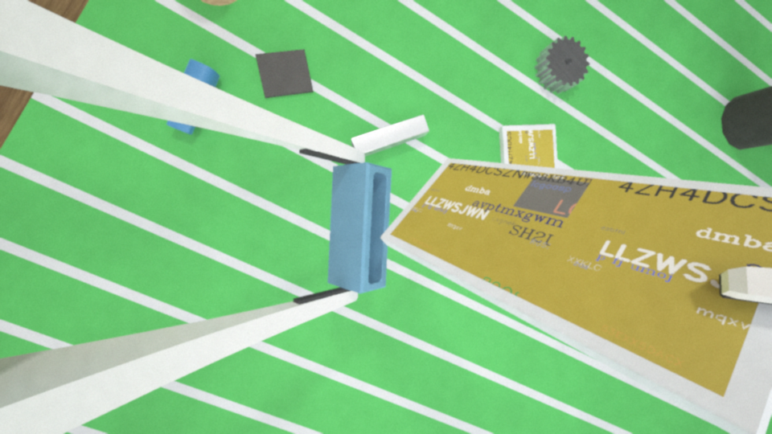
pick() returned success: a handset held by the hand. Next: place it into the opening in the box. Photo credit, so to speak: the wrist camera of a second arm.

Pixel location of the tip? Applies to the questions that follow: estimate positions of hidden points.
(417, 199)

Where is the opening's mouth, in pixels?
(378, 228)

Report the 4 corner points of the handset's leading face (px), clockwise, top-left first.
(446, 159), (450, 167), (386, 243), (381, 236)

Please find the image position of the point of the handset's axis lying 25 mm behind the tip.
(456, 210)

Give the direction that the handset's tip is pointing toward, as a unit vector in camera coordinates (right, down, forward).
[-0.59, -0.25, 0.77]

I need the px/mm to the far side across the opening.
1.3

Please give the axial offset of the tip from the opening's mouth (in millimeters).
19.6

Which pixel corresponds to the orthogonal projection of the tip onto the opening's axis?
(407, 231)

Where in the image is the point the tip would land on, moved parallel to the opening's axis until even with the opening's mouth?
(388, 199)

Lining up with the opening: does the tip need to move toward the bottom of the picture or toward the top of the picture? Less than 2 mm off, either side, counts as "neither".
Down

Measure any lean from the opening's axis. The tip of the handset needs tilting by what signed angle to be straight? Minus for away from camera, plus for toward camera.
+12°

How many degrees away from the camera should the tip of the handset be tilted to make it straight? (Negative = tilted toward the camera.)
-12°

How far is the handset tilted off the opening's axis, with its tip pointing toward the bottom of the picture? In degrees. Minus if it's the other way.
-11

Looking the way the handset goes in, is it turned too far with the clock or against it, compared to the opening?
With it

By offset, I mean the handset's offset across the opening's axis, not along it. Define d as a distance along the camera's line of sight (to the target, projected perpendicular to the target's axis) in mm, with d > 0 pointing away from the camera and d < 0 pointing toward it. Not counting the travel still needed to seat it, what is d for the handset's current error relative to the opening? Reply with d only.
7.2

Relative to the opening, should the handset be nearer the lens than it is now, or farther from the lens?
Nearer
